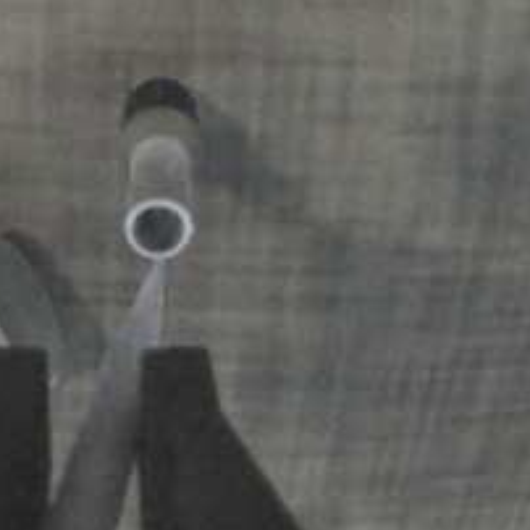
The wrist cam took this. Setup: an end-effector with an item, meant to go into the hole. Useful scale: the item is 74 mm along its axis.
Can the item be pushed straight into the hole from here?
No. Tilt the item's back end 6 degrees right and 2 degrees away from the camera, pivoting on its leading end. Then push it straight in.
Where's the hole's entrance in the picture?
(158, 229)
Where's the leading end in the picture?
(161, 259)
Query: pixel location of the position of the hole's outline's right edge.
(184, 230)
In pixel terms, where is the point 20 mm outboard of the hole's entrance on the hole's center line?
(157, 283)
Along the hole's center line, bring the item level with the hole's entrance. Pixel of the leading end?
(161, 228)
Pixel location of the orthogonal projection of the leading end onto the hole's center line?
(157, 260)
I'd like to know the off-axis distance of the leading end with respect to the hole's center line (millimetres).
0.7
